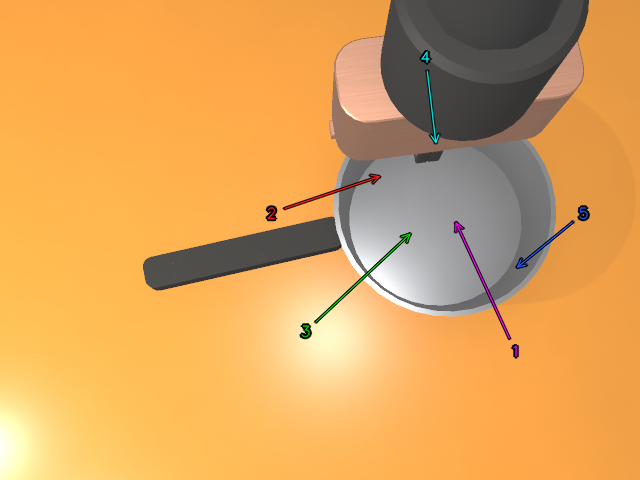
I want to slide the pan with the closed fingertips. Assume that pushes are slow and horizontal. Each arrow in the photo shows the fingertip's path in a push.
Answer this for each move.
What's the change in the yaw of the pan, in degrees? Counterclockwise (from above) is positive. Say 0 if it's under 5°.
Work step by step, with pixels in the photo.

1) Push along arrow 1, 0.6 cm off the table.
Center of mass: (425, 218)
Path: (509, 338) to (456, 222)
Looking along the push, its line passes 2.2 cm right of the center of mass.
Pushing on the right turns it counterclockwise.
Answer: 17
